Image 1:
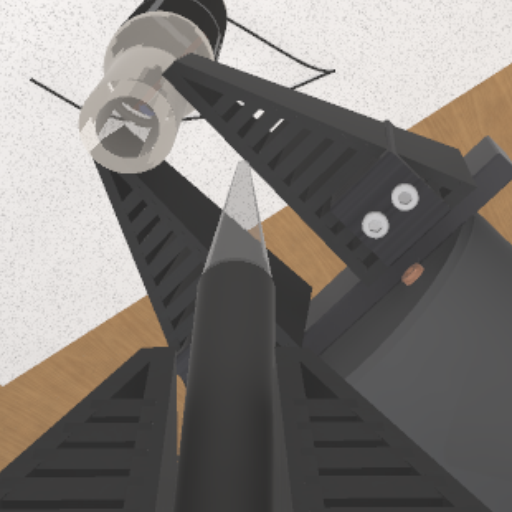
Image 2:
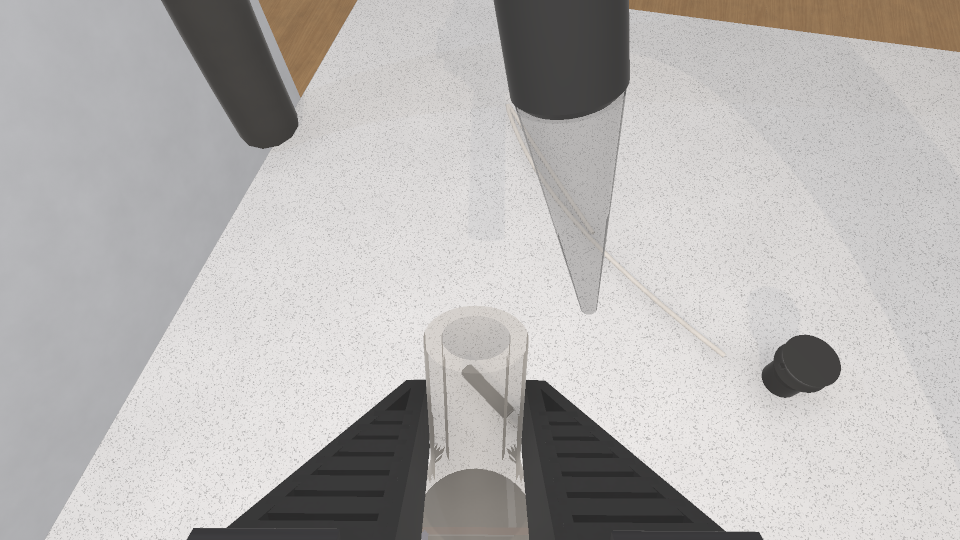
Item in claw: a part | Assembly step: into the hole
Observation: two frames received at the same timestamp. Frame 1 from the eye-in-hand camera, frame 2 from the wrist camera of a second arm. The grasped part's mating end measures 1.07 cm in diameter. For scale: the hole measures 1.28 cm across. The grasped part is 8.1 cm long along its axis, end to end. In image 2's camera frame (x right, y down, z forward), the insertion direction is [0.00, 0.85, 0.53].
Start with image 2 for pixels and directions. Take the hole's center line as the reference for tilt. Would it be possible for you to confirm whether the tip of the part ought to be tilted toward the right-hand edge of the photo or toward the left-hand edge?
It ought to be tilted toward the left-hand edge.
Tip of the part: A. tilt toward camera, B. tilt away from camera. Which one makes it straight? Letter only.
A
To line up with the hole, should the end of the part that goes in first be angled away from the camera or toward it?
toward
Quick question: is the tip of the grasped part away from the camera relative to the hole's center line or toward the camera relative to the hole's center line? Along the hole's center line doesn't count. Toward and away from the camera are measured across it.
Toward
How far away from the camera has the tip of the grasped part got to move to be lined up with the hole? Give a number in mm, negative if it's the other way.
15.9
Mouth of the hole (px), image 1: (127, 127)
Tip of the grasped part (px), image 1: (243, 164)
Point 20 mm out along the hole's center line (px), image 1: (110, 160)
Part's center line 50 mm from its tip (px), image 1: (230, 387)
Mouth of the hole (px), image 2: (475, 336)
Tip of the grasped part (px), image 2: (588, 308)
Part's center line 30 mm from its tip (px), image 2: (570, 104)
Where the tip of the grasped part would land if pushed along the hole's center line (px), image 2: (574, 410)
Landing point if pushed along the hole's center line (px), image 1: (246, 132)
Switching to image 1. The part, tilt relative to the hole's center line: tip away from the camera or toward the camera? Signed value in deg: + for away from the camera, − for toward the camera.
-15
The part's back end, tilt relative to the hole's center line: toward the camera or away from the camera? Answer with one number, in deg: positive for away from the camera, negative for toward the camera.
15
